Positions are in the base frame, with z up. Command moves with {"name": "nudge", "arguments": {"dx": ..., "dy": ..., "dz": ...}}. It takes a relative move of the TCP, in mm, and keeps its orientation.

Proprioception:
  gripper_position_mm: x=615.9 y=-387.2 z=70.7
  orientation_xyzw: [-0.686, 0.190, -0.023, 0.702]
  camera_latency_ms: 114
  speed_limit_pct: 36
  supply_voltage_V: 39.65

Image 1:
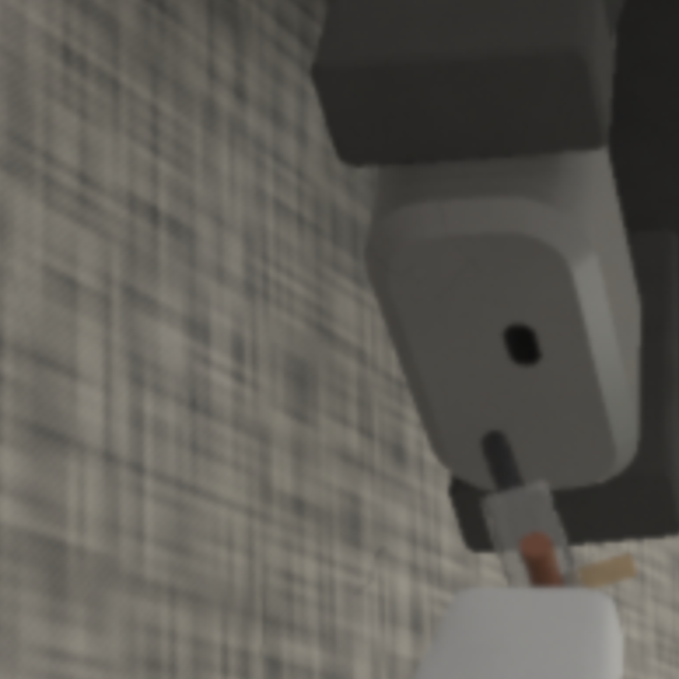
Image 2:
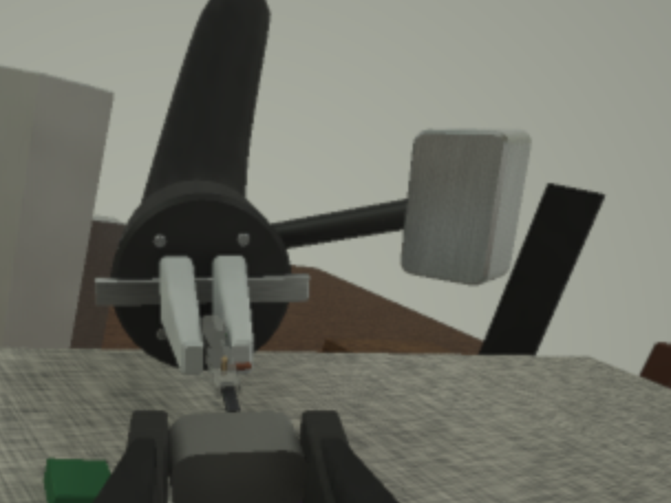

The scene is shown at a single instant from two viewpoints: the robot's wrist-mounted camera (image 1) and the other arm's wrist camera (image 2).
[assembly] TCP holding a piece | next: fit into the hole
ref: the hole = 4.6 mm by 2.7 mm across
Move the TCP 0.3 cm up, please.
{"name": "nudge", "arguments": {"dx": 0.0, "dy": 0.0, "dz": 3.0}}
